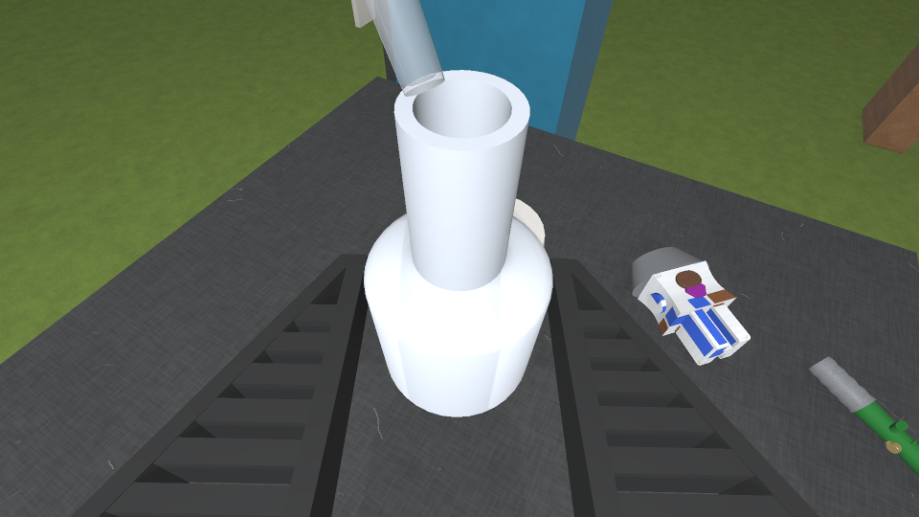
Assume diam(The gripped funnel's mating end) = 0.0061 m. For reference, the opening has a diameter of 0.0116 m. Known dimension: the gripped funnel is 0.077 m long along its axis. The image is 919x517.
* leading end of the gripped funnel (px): [424, 87]
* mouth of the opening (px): [462, 106]
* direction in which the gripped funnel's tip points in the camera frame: [0.33, 0.78, 0.53]
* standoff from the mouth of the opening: 2 mm
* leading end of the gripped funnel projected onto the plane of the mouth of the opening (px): [425, 103]

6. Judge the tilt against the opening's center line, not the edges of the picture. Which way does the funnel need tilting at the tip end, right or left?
Left

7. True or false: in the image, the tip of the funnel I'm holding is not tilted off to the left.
True

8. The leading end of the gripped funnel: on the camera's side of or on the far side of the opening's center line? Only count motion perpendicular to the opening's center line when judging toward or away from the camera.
far side

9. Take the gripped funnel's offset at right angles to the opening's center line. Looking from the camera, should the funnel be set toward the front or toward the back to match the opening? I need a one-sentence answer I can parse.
It should be set toward the front.

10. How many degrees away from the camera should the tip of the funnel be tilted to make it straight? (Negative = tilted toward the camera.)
20°
